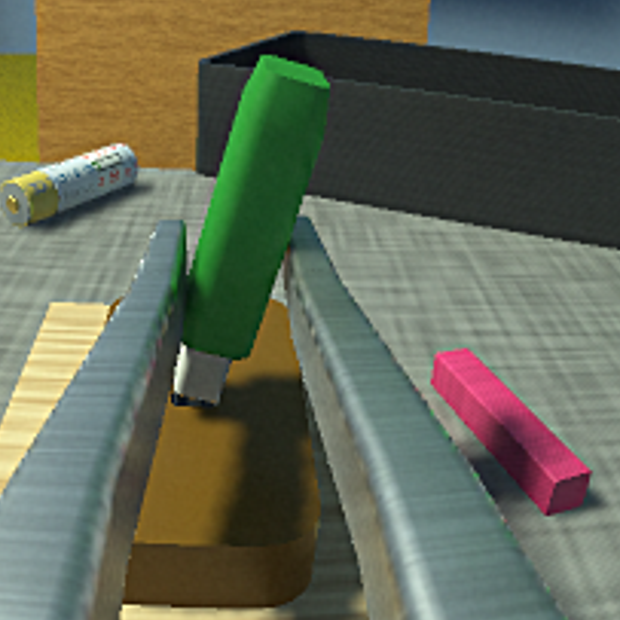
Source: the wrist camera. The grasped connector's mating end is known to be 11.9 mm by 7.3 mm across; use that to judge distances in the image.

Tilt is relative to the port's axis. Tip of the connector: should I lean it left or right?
Right.
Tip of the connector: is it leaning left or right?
Left.
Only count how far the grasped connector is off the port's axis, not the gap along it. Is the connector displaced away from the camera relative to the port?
No
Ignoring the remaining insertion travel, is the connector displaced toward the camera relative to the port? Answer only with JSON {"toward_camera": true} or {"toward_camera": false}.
{"toward_camera": true}
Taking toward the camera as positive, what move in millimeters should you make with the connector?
-3.9 mm
